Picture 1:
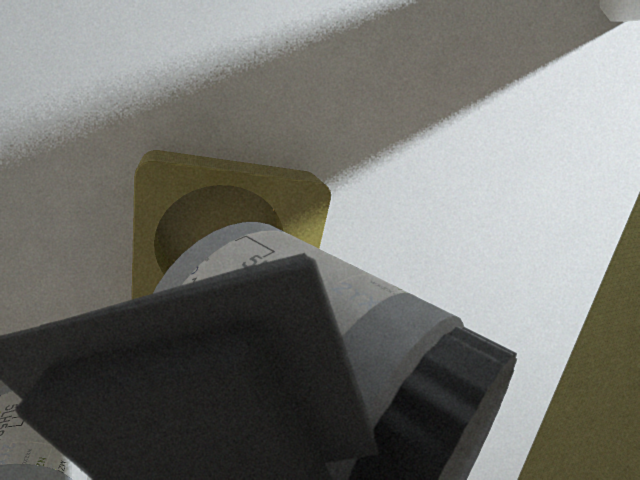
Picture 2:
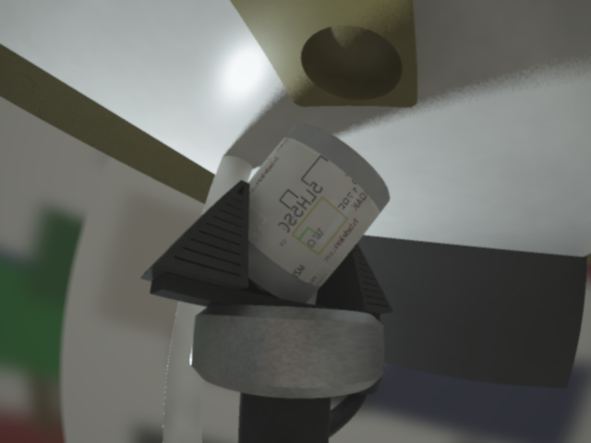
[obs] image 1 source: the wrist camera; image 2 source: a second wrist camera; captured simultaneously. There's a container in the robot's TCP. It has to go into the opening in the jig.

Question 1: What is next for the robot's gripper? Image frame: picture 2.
Tilt the container's tail end 26° to the right and 13° nearer to the camera, pivoting on its leading end. Shift the container 6.3 mm to the left and 6.8 mm nearer to the camera. Then guide it straight in.
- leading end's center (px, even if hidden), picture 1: (230, 306)
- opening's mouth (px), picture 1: (222, 246)
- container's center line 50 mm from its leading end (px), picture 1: (338, 389)
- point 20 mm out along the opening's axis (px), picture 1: (226, 263)
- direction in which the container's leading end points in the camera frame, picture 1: [-0.73, -0.34, 0.59]
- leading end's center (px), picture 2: (343, 162)
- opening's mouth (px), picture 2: (350, 66)
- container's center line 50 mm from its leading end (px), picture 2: (284, 235)
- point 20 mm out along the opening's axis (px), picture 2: (346, 87)
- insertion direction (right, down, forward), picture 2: [0.24, -0.94, 0.22]
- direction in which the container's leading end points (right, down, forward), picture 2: [0.63, -0.78, -0.06]
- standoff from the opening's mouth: 68.1 mm
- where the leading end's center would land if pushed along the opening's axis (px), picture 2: (359, 76)
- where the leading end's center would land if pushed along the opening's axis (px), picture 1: (217, 230)
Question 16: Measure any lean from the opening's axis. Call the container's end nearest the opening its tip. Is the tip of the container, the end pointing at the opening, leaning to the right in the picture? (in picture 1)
No
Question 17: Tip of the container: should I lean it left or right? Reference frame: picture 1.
Right.
